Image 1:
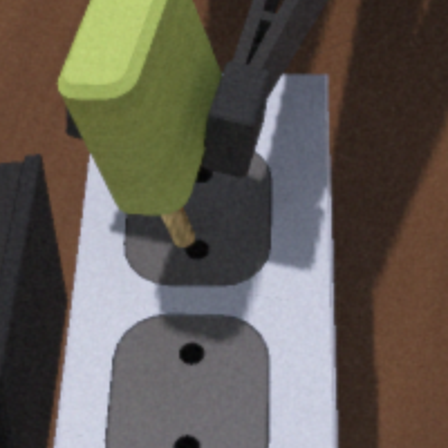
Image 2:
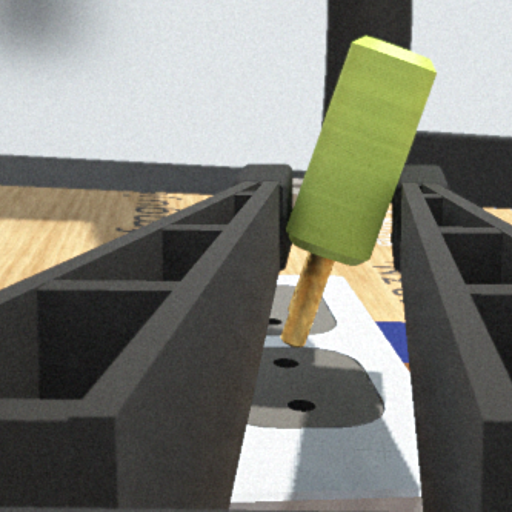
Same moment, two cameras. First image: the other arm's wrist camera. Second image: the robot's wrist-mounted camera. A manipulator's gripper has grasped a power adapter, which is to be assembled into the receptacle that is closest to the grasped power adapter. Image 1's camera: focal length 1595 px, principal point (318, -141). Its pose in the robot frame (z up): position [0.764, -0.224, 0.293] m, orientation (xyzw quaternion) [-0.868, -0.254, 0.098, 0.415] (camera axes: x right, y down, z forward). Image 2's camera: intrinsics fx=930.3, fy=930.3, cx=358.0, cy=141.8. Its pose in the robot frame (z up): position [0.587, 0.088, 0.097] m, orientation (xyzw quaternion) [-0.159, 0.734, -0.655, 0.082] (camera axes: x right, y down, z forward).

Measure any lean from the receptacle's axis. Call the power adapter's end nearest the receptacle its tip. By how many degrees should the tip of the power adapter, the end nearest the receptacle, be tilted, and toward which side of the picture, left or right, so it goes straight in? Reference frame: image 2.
15° to the right
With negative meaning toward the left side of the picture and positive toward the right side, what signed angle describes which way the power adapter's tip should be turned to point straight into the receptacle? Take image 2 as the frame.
+15°
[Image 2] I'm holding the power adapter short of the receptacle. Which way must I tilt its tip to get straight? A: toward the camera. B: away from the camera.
B
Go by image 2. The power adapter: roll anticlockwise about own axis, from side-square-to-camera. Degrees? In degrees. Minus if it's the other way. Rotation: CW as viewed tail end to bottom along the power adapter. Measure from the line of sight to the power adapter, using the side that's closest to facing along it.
+2
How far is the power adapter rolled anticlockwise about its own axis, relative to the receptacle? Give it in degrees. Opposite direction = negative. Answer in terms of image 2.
-12
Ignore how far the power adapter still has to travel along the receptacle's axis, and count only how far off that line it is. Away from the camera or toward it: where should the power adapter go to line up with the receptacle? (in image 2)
Toward it
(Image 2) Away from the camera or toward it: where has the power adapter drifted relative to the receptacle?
Away from it
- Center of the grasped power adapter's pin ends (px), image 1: (197, 198)
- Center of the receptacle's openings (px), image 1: (199, 210)
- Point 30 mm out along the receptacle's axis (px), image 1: (198, 111)
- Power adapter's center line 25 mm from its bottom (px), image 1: (161, 117)
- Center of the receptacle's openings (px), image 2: (293, 383)
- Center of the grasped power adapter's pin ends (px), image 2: (294, 328)
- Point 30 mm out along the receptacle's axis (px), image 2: (306, 217)
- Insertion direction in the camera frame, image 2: [-0.09, 0.99, 0.13]
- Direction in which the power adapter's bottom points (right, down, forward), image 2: [-0.34, 0.94, 0.06]
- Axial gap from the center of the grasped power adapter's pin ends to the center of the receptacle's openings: 8.7 mm
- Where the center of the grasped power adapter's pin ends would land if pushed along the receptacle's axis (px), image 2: (291, 374)
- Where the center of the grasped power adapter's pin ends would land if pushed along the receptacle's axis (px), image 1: (197, 226)
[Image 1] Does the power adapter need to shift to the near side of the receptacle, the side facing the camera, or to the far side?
far
